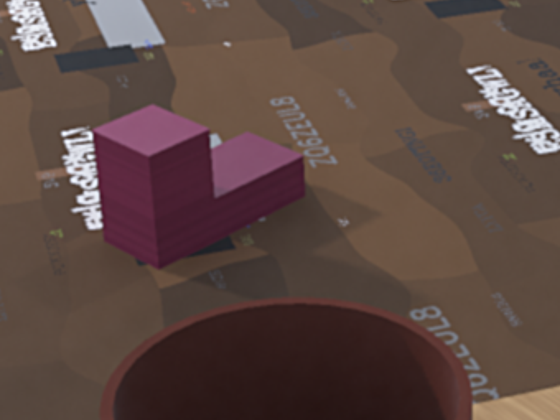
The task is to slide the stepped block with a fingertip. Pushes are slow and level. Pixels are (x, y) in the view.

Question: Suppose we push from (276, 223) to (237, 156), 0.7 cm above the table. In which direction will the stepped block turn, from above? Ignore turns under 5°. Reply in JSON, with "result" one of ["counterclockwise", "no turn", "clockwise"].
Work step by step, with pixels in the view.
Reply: In the view, it goes mostly up.
The center of mass is at (186, 185). Projected to the push's height, it's at (188, 210).
The push's line passes right of the center of mass.
Pushing up, right of the center of mass, turns it counterclockwise.
Answer: {"result": "counterclockwise"}
